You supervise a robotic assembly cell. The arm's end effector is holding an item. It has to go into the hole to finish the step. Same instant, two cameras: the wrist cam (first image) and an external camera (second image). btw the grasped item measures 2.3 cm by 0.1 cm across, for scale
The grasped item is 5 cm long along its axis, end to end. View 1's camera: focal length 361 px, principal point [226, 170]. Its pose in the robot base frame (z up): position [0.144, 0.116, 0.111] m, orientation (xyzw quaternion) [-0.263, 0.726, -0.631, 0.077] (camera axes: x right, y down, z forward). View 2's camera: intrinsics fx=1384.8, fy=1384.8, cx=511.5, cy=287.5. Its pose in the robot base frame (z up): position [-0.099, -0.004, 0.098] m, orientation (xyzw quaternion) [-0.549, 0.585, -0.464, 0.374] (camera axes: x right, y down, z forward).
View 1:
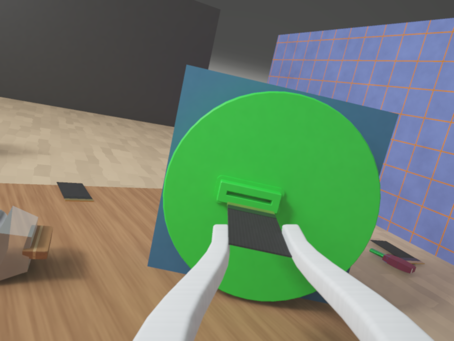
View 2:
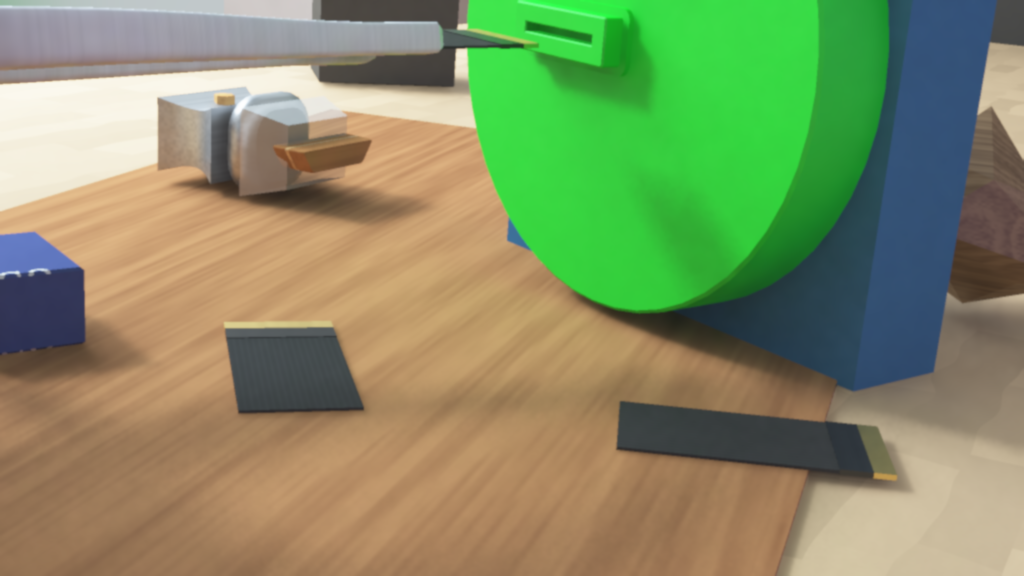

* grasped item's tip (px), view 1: [250, 207]
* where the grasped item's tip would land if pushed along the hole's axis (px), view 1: [248, 199]
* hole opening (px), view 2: [557, 33]

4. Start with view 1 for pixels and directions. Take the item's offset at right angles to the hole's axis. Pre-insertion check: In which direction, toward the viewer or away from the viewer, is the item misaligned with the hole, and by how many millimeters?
Away from the viewer, 0.9 mm

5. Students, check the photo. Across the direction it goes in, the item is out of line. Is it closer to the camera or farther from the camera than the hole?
Farther

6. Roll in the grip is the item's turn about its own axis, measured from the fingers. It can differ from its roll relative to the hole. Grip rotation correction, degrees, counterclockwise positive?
+13°
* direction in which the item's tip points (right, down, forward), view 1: [-0.01, -0.20, 0.98]
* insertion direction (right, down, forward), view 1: [0.00, -0.20, 0.98]
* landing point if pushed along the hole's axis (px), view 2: [556, 37]
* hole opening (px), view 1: [249, 197]
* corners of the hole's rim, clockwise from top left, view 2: [525, 21], [591, 35], [590, 45], [525, 30]
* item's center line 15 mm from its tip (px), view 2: [450, 39]
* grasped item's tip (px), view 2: [507, 38]
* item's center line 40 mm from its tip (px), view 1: [257, 239]
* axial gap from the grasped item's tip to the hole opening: 13.9 mm

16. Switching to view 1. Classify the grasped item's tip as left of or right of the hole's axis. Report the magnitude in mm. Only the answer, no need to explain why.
left, 0.5 mm

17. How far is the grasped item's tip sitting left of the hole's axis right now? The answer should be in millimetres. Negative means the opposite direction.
0.5

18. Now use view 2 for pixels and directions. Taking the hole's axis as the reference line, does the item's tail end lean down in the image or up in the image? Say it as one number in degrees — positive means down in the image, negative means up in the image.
0
